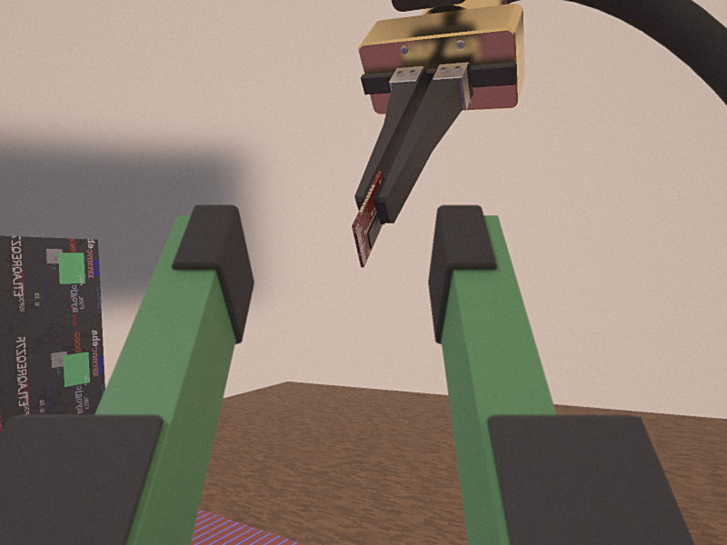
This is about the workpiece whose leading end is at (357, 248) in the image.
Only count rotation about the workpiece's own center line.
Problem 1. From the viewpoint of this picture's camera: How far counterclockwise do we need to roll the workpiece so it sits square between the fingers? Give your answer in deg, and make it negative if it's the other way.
6
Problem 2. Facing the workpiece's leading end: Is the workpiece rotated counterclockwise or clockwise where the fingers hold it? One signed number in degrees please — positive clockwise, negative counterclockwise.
6
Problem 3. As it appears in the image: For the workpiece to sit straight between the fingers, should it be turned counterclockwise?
yes
